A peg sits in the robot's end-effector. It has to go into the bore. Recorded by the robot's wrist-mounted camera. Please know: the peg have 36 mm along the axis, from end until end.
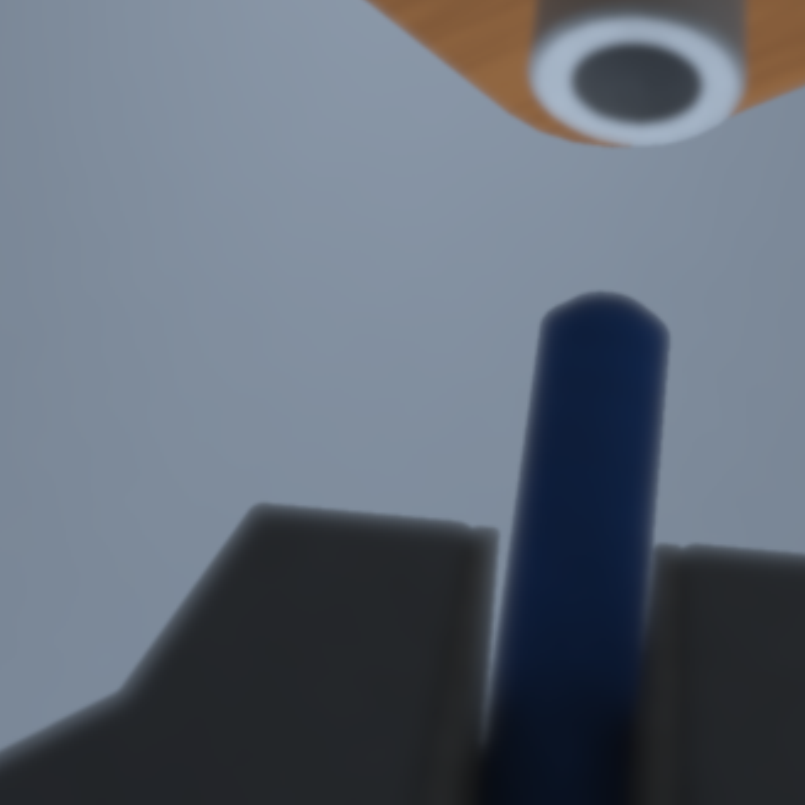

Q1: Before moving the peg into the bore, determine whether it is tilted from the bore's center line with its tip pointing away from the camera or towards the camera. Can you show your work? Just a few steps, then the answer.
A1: If it were straight, the peg would be seen about 59° from end-on
It's seen about 57° from end-on
Its rear end leans 59 - 57 = 2° towards the camera, so its tip points away from the camera
So: Away
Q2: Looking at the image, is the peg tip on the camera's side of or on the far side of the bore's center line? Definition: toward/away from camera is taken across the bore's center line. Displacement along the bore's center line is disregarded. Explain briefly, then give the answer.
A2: Tip at (606, 315), bore at (636, 84)
Gap along the axis ≈ 12.1 mm
Pushed straight in, it lands at (620, 108)
Its miss has a component of 25.5 px away from the camera
Scale that way ≈ 12.45 px/mm
Offset = 25.5 / 12.45 = 2.0 mm
So: Far side
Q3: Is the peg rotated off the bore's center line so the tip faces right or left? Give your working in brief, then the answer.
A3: Tip at (606, 315)
20 mm back along its center line: (558, 748)
If it were straight, that would be at (577, 755)
The difference has a component of 19.2 px left
At about 25.65 px/mm, that's 19.2 / 25.65 = 0.7 mm
Its rear end leans asin(0.7 / 20) = 2° that way, so its tip points right
So: Right
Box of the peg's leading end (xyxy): [565, 292, 648, 338]
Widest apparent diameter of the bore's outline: 133 px
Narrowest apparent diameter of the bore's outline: 83 px
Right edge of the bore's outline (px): (703, 88)
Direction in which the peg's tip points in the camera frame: [0.08, -0.78, 0.62]
